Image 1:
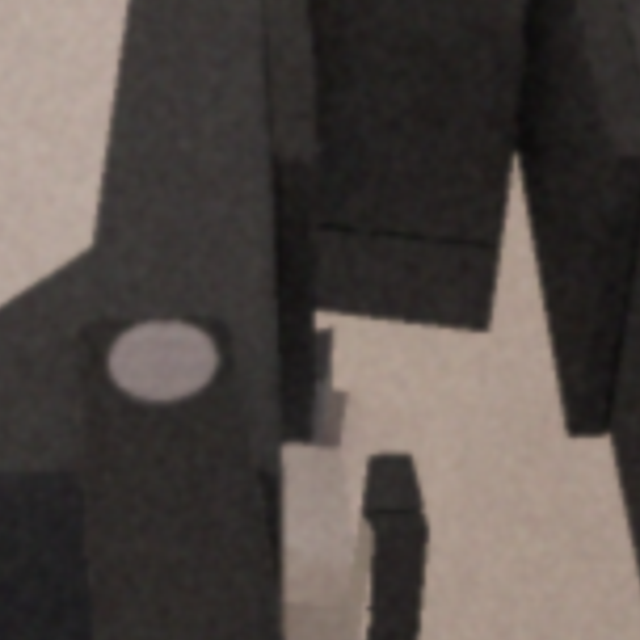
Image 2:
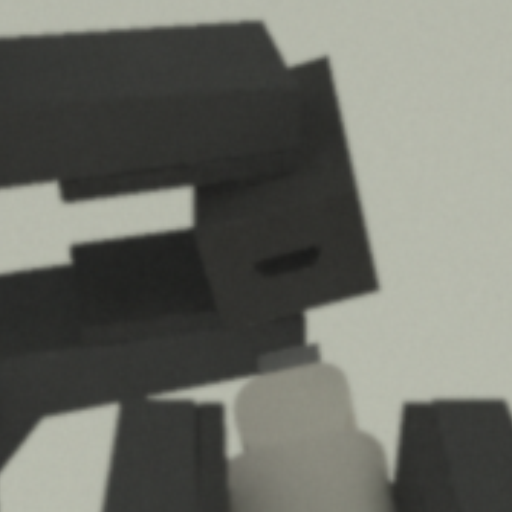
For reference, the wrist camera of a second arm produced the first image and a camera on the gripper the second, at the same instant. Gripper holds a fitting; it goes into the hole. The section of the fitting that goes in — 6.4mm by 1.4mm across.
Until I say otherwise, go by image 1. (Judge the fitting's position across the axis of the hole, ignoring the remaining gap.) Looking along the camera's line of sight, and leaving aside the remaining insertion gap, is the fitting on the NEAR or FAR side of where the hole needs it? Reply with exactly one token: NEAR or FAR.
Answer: NEAR

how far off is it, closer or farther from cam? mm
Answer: closer, 1 mm

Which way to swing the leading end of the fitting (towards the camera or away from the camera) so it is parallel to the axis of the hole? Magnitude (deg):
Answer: 0°
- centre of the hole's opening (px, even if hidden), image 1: (407, 245)
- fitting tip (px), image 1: (319, 352)
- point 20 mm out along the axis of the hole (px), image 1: (391, 465)
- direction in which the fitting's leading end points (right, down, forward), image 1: [0.01, -0.82, -0.58]
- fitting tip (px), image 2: (289, 354)
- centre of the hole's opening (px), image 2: (288, 263)
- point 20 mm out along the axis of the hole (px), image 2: (301, 364)
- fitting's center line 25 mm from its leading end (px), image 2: (306, 499)
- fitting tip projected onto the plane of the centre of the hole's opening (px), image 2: (284, 311)
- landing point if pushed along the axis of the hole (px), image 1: (324, 251)
